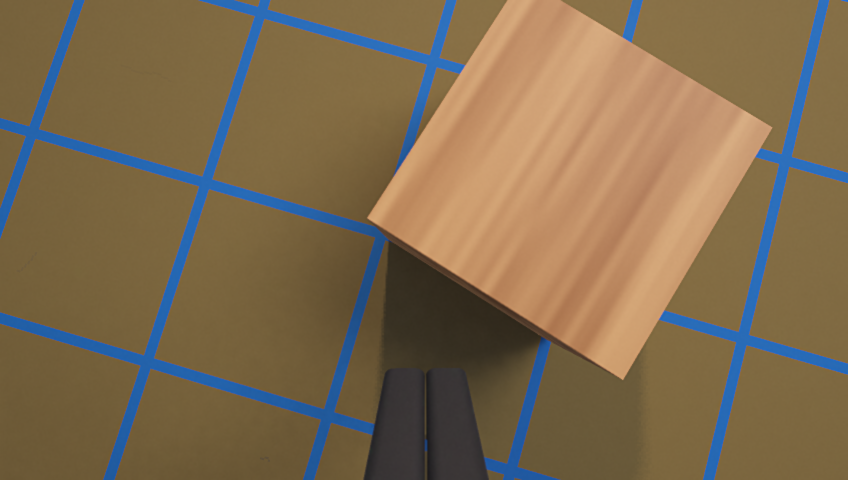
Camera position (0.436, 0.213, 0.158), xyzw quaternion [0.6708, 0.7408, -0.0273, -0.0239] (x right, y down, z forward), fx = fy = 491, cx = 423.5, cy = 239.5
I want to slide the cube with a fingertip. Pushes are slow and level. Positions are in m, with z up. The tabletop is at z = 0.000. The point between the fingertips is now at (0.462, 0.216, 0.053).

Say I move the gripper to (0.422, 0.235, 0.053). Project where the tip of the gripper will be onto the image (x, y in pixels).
(533, 221)

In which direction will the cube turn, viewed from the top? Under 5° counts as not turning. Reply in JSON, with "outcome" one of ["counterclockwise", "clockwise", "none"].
{"outcome": "none"}

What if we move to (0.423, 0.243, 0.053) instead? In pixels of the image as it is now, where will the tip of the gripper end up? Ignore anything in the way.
(568, 226)
